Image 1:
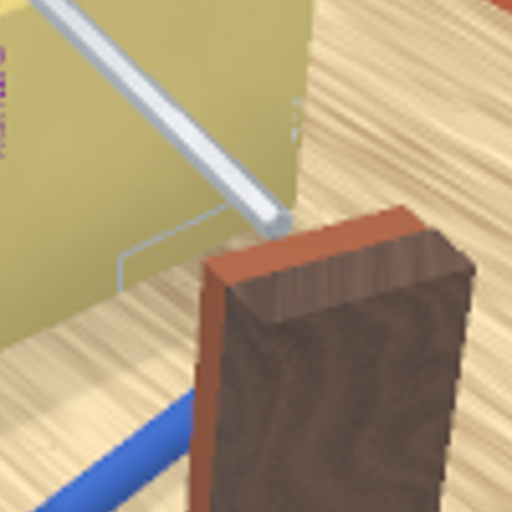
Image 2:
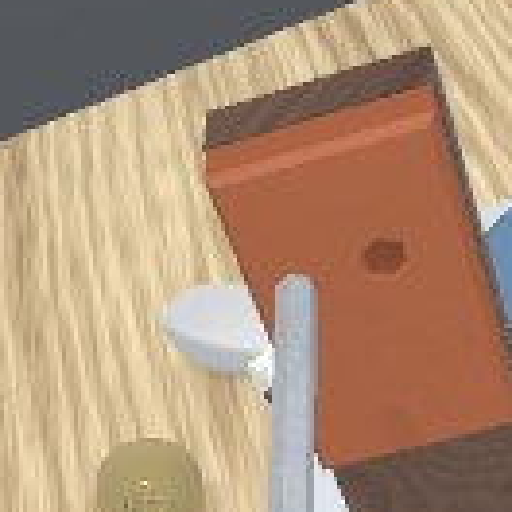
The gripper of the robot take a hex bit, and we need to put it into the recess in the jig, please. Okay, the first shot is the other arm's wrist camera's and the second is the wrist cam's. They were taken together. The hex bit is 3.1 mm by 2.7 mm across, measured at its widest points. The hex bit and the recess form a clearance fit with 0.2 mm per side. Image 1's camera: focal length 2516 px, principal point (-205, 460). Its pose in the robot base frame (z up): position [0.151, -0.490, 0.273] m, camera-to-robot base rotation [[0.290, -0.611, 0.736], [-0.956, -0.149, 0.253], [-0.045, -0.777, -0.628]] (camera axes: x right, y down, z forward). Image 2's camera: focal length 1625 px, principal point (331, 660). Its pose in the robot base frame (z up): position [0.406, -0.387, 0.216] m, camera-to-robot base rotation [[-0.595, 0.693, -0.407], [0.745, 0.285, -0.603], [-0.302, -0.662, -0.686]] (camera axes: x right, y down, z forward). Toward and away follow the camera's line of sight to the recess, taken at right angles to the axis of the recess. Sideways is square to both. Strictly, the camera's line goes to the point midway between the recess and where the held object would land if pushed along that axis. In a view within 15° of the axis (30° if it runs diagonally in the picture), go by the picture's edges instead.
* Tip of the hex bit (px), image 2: (296, 289)
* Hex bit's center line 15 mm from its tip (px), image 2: (293, 410)
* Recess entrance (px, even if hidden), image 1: (265, 340)
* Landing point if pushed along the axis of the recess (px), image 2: (297, 229)
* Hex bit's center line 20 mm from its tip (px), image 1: (170, 119)
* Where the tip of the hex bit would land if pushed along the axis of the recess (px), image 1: (331, 277)
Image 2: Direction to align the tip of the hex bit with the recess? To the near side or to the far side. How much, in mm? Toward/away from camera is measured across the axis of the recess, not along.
2.9 mm to the far side
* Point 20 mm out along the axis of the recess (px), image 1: (154, 223)
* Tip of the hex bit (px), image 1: (280, 227)
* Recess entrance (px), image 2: (385, 259)
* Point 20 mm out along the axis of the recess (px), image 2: (391, 411)
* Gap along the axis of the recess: 8.4 mm
